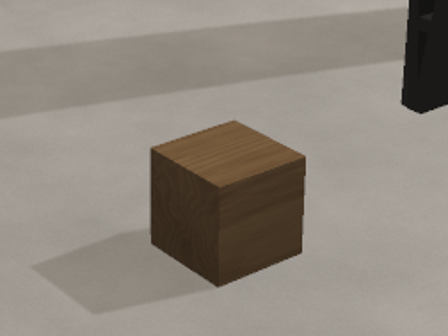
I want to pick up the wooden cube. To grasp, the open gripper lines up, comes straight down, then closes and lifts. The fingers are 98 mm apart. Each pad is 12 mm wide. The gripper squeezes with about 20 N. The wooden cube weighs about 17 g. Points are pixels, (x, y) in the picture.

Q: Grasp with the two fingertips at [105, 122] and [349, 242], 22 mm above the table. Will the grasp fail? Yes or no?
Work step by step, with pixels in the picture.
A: Way in: clear.
The fingers overlap it by 8 mm from their tips.
Width at the pads: 30 mm
Once gripped, the pads press on it head-on.
Weight: about 17 g
Center of mass: [226, 201], 2 mm horizontally from the middle of where it's gripped
The pads can hold that.
Answer: No
